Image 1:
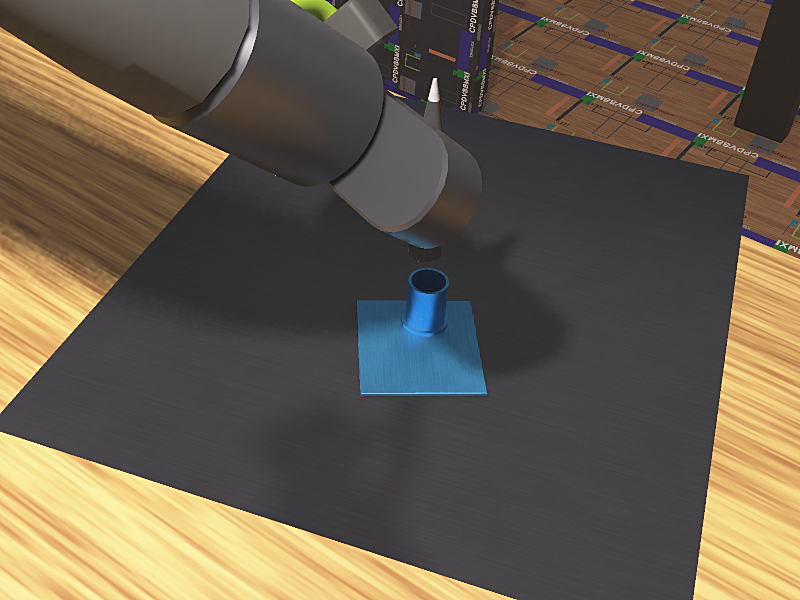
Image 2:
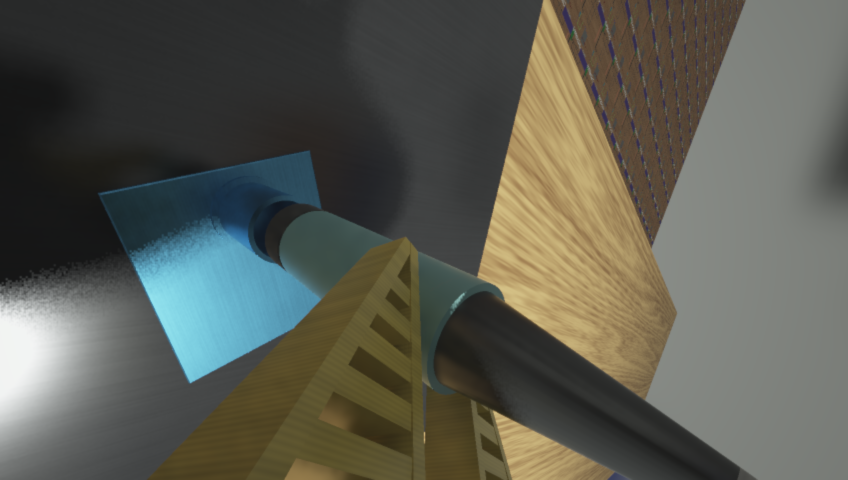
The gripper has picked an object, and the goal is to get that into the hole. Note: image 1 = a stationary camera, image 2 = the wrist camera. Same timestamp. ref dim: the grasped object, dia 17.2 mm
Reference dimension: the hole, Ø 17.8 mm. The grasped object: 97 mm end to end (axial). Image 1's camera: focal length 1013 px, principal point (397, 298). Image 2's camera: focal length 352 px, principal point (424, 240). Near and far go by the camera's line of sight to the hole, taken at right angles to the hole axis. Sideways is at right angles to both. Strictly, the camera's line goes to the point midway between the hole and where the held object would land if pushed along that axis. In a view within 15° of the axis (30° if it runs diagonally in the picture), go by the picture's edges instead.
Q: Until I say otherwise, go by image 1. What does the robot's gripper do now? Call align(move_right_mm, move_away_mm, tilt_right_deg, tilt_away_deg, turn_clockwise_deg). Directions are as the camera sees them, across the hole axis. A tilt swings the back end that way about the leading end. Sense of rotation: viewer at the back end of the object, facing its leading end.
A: align(3.1, -2.9, 2, 0, 0)
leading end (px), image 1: (425, 252)
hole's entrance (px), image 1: (428, 280)
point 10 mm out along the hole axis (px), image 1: (430, 265)
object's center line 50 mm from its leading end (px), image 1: (430, 168)
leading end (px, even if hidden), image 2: (298, 235)
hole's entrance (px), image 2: (284, 230)
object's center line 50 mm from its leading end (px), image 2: (434, 317)
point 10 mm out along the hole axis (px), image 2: (301, 238)
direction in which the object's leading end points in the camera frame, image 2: [-0.68, -0.27, 0.68]
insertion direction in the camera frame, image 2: [-0.70, -0.25, 0.67]
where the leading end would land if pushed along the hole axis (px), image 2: (273, 222)
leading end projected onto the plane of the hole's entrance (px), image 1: (422, 276)
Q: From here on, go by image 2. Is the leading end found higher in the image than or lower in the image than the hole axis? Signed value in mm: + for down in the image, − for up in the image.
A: 0
